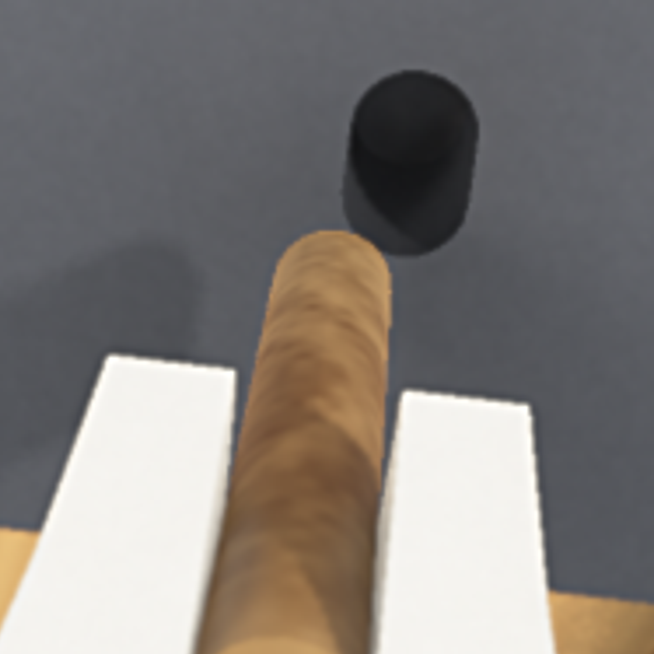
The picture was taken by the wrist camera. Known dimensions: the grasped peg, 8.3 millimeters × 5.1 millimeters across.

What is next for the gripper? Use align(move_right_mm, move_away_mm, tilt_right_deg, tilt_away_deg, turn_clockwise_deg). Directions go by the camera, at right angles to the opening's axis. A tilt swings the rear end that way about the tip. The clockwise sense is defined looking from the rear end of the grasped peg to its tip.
align(3.2, -3.8, 0, 0, 0)
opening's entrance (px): (410, 164)
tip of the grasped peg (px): (327, 321)
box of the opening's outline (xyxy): [341, 70, 478, 256]
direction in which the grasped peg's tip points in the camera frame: [-0.03, -0.17, 0.98]
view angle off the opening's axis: 16.8 deg
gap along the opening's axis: 0.012 m
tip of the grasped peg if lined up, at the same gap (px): (407, 243)
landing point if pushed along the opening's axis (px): (339, 234)
